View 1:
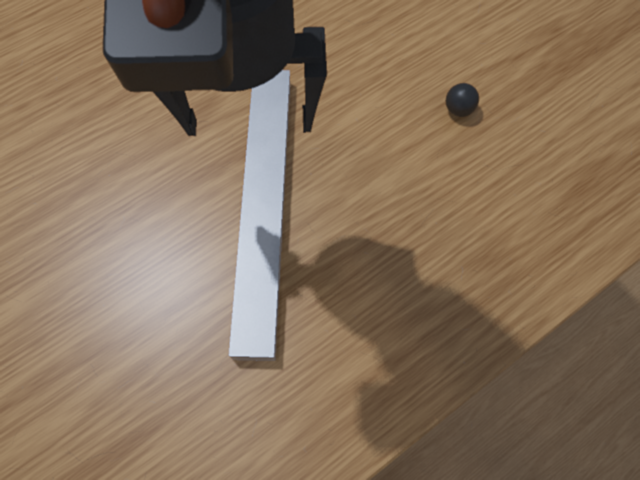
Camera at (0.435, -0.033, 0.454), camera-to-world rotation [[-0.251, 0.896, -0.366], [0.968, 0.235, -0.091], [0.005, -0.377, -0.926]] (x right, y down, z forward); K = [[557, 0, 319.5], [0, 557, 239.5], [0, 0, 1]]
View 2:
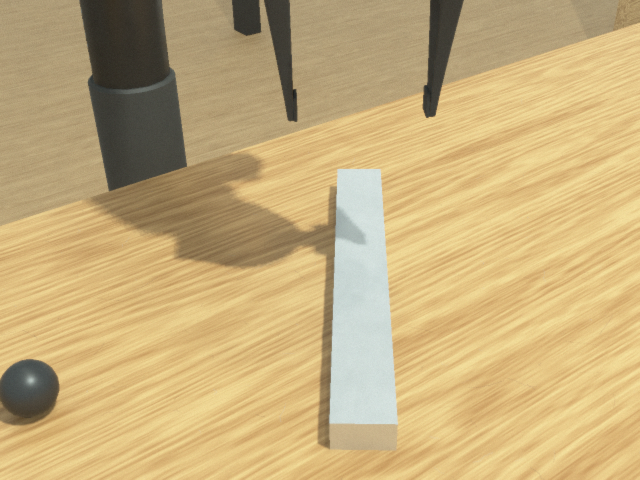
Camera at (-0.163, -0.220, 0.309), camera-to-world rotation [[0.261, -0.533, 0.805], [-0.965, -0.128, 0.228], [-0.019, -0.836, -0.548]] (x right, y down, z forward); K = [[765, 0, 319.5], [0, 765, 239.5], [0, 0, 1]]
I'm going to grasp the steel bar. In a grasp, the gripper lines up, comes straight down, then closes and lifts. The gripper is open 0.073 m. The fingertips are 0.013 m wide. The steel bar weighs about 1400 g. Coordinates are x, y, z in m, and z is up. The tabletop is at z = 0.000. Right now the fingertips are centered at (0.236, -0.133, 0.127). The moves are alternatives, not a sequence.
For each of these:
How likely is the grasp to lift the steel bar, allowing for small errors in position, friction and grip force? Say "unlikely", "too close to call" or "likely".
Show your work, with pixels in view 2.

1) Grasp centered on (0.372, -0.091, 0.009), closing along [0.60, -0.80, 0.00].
Open fingertips: (303, 186) and (386, 169)
Their height above the table: 0.009 m
Way in: clear.
The fingers overlap it by 0.010 m from their tips.
They meet a corner or a slope.
That's too steep for friction to hold.
Answer: unlikely

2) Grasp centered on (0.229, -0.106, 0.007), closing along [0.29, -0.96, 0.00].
Open fingertips: (261, 285) and (371, 281)
Their height above the table: 0.007 m
Way in: a finger hits the steel bar at (372, 261).
Answer: unlikely
